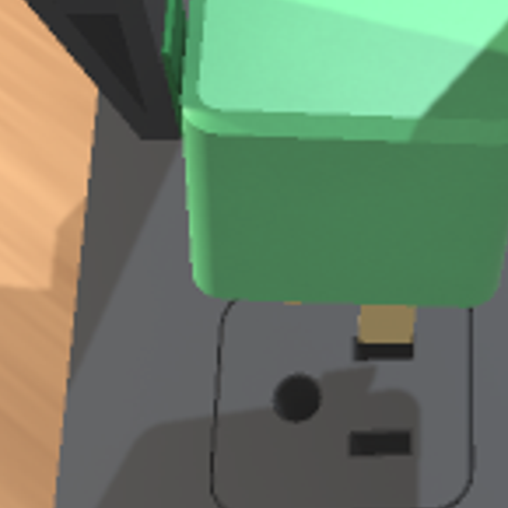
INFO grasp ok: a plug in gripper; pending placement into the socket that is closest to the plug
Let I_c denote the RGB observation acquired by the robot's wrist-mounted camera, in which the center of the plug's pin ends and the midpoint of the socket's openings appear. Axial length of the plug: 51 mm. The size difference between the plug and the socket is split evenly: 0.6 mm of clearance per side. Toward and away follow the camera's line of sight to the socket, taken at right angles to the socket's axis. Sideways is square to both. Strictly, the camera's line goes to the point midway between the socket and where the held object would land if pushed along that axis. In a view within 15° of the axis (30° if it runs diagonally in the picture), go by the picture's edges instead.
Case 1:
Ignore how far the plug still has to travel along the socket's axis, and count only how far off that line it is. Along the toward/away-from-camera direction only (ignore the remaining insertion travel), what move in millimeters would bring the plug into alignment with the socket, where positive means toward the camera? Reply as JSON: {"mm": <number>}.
{"mm": 5.2}
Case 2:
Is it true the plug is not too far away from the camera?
No
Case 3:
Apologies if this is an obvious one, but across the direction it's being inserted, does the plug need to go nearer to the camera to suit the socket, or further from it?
nearer
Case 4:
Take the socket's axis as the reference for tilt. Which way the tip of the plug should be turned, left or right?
It should be turned to the right.
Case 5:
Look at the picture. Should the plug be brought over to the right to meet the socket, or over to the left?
left
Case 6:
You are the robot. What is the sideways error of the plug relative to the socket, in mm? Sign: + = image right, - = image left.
+5.5 mm
